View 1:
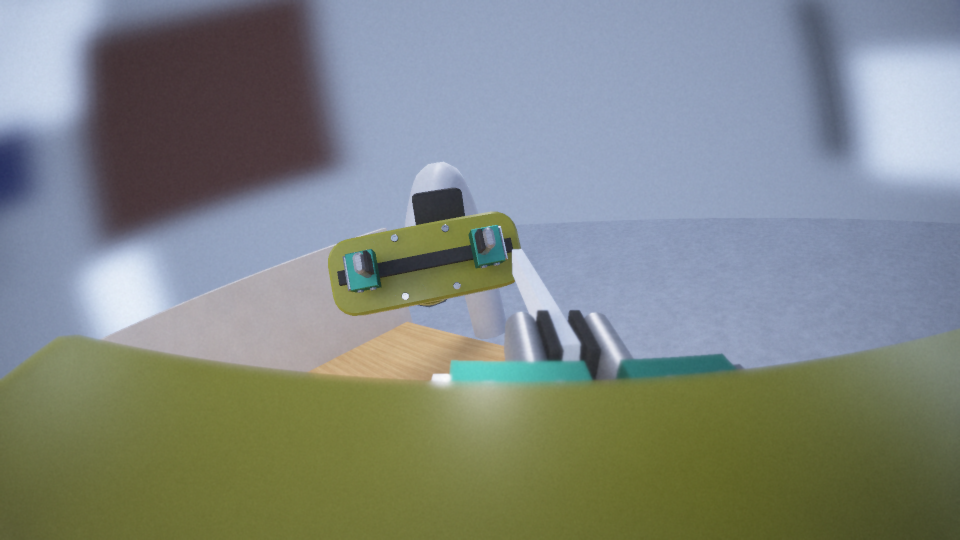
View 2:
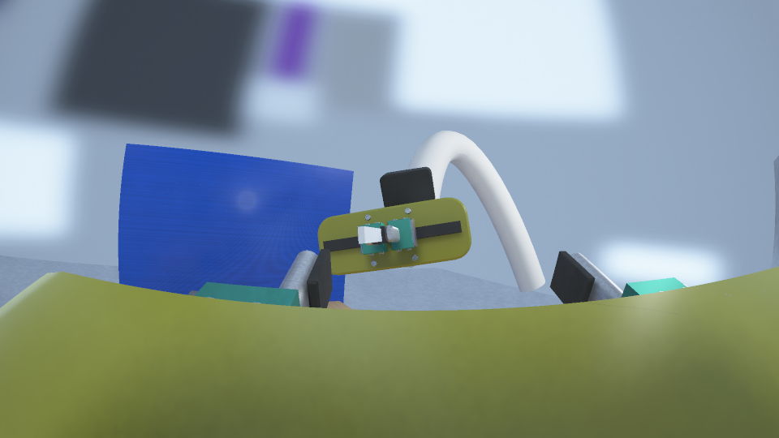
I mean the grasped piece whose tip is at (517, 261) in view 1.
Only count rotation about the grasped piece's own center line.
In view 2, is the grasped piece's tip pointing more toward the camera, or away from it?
toward

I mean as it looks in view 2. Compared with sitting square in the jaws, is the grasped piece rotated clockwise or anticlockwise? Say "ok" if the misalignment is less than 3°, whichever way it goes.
clockwise
